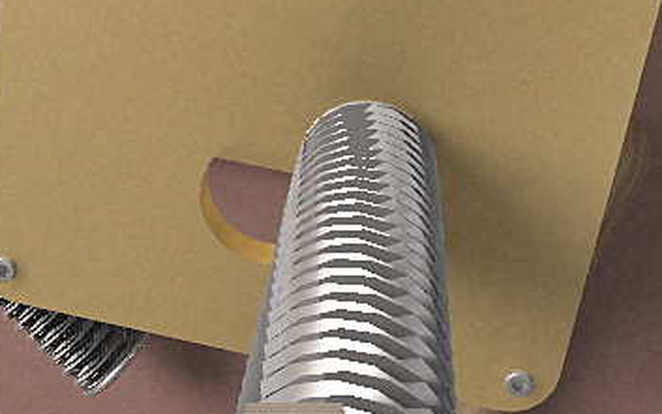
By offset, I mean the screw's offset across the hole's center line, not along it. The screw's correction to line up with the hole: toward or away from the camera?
Away
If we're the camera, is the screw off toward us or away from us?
toward us
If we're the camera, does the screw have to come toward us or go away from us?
away from us
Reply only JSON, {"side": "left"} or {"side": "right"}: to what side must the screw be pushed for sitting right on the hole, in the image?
{"side": "left"}
